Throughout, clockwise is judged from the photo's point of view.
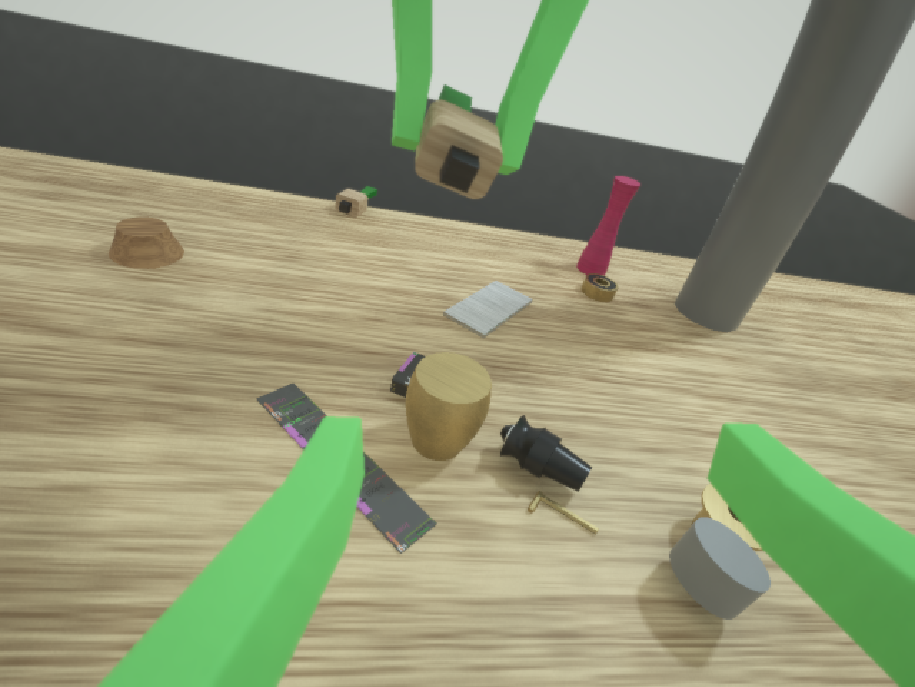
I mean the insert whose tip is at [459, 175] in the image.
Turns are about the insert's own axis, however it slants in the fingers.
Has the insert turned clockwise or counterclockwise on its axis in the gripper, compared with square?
clockwise
